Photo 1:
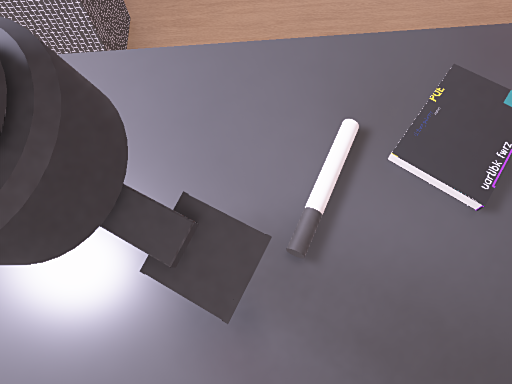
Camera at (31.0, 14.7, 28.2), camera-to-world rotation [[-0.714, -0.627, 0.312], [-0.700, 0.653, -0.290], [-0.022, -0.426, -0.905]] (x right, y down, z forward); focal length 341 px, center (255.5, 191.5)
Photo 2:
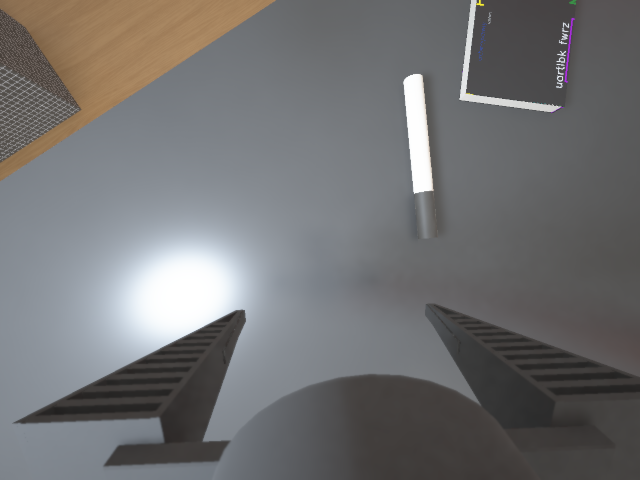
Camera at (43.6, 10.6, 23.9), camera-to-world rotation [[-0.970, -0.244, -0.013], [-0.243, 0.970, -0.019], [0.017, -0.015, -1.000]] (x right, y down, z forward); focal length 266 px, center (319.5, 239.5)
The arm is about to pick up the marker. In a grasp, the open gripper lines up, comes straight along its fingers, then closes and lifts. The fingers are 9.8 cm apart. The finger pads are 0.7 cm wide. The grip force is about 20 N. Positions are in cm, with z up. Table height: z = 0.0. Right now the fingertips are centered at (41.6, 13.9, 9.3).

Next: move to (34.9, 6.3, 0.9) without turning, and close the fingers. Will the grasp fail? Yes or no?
No

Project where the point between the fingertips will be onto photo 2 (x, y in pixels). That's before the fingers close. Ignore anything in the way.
(423, 221)
